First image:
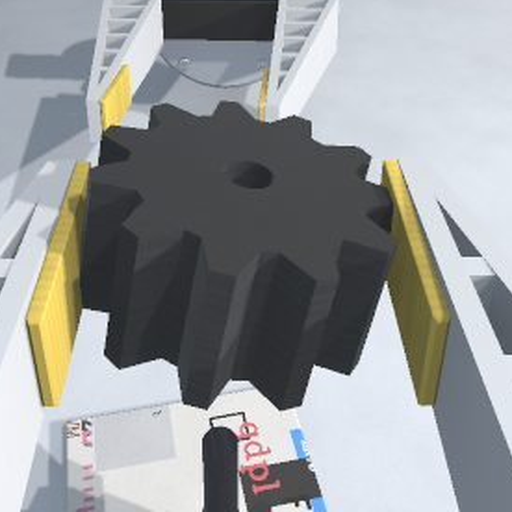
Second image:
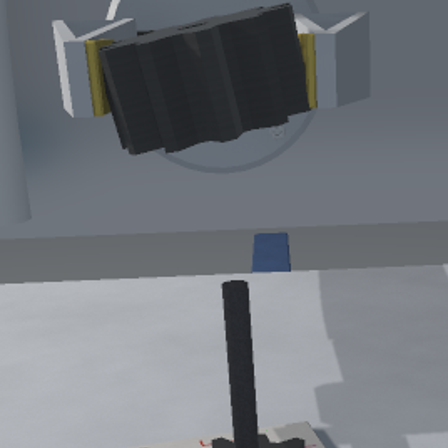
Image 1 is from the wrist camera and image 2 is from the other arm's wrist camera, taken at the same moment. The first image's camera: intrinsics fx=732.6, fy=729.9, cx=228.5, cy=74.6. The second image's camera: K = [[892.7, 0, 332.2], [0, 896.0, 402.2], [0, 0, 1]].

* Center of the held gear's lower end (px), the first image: (223, 291)
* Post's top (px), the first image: (220, 442)
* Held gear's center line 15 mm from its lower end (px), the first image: (242, 203)
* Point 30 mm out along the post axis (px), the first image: (216, 307)
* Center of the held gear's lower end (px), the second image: (218, 126)
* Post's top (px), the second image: (234, 283)
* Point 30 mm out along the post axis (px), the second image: (224, 143)
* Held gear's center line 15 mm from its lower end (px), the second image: (199, 50)
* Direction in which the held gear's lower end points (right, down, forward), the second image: [0.20, 0.87, 0.45]
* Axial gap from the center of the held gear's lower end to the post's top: 34 mm
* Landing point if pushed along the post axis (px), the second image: (230, 283)
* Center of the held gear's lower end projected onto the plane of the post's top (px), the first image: (226, 445)
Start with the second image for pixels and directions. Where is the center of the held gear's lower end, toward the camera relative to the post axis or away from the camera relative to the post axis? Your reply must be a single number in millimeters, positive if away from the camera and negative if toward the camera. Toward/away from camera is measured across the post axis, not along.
0
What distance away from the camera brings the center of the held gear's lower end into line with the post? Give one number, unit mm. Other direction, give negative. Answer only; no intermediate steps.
0
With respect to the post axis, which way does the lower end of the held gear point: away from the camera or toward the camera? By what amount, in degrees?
Away, 3°
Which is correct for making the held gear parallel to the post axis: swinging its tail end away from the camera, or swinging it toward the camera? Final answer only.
Away
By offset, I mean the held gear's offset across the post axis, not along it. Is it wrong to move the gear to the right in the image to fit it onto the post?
No
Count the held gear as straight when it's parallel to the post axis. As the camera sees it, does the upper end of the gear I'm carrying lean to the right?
No
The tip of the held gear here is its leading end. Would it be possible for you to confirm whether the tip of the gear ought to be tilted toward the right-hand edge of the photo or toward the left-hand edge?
It ought to be tilted toward the left-hand edge.
